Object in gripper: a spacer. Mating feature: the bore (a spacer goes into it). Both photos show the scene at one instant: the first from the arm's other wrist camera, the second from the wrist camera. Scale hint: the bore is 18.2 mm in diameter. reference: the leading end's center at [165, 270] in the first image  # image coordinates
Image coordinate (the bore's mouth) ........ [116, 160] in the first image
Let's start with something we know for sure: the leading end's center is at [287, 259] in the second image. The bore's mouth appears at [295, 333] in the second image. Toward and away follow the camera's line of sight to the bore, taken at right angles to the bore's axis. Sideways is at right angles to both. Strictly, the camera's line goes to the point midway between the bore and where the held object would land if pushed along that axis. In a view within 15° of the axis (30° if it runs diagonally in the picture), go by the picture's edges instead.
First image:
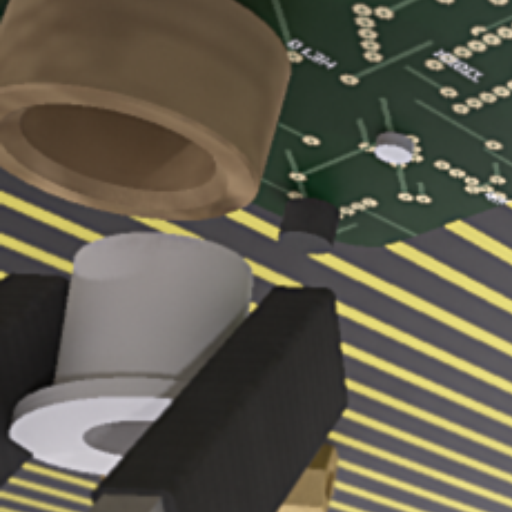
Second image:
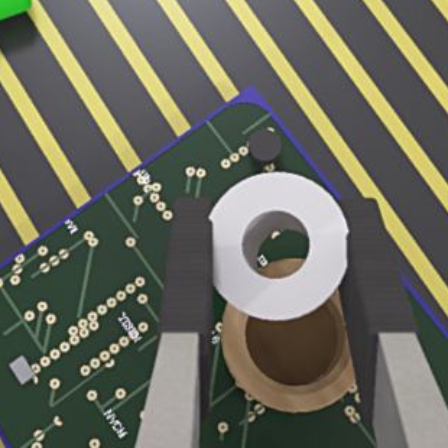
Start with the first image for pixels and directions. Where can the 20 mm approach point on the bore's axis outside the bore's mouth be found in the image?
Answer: [56, 338]

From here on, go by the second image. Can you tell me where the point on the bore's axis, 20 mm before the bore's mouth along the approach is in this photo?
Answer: [303, 327]

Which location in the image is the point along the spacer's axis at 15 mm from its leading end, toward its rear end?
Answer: [278, 248]

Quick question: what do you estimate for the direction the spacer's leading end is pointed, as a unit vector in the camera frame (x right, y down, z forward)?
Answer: [0.15, 0.29, 0.95]

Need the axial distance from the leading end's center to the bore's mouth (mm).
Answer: 6 mm

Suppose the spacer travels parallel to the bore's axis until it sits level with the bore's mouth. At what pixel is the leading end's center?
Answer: [285, 264]

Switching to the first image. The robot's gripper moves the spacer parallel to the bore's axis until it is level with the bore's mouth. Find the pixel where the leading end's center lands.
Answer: [181, 218]

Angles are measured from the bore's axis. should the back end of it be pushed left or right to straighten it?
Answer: left

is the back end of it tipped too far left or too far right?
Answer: right

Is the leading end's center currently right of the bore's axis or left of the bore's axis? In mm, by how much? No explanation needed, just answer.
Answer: right, 7 mm

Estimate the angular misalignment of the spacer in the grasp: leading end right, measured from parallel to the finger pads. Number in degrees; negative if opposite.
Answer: -9

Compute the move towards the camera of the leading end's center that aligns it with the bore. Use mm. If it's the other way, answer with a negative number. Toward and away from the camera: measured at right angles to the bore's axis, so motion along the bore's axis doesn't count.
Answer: 10

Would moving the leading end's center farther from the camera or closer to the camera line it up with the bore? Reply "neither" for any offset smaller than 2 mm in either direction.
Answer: closer
